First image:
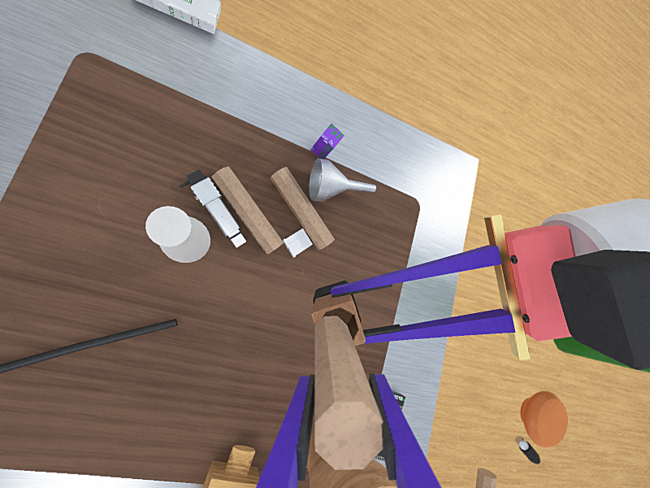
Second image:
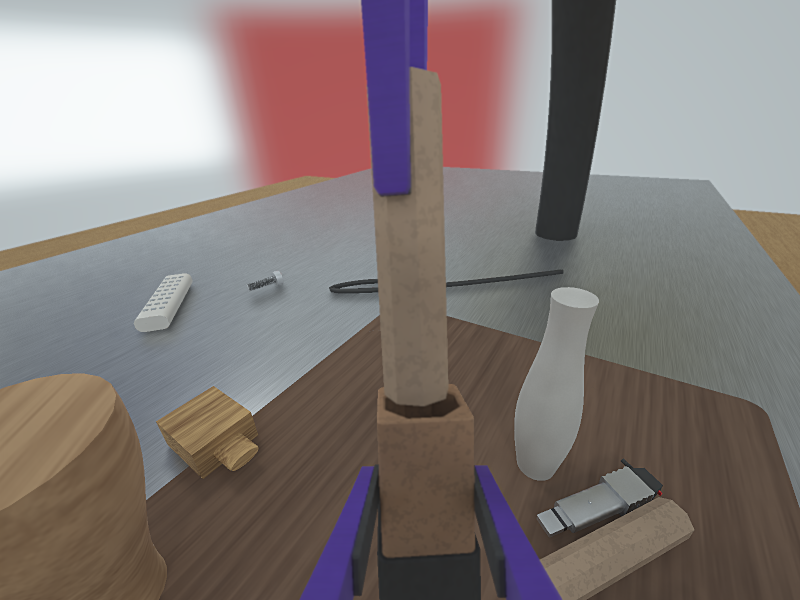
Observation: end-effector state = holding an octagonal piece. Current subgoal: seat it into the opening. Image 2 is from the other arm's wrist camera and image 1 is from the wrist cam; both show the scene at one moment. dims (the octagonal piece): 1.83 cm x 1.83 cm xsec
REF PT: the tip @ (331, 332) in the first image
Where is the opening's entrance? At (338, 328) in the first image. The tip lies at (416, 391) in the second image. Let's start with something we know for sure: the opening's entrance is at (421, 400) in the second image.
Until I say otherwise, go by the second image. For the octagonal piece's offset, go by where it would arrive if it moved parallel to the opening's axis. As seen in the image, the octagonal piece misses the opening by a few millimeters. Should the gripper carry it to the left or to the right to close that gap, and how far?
To the right, 1.2 mm
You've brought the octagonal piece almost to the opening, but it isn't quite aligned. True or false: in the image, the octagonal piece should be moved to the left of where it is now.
False
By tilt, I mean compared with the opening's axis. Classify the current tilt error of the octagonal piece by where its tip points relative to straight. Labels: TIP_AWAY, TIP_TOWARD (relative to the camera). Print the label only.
TIP_AWAY
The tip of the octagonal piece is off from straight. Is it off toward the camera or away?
away
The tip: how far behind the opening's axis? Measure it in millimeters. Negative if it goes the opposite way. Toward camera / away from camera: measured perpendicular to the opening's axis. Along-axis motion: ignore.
4.7
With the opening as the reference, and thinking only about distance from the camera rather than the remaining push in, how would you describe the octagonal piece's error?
Further from the camera than the target
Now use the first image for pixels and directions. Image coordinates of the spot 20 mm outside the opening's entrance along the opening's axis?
(339, 340)
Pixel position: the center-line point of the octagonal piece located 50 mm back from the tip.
(338, 373)
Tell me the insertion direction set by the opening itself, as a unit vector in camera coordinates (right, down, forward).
[0.03, -0.02, 1.00]
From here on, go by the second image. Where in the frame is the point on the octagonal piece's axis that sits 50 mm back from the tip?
(409, 223)
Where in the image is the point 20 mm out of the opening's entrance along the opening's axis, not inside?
(419, 333)
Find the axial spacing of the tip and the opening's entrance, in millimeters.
1.1 mm
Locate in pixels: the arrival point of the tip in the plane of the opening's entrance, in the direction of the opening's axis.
(416, 394)
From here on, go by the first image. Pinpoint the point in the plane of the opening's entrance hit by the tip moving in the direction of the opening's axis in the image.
(331, 331)
